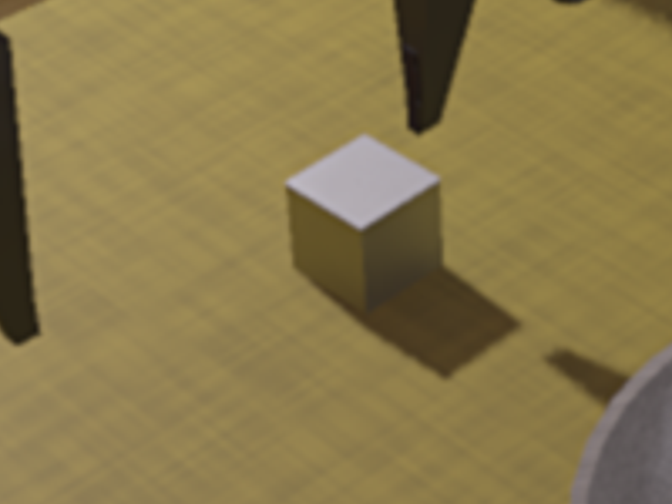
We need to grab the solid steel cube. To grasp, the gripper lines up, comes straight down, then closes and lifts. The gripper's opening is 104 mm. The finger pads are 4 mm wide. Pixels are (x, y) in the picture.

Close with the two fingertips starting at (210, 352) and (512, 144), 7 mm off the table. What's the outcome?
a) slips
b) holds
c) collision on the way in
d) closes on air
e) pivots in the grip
b
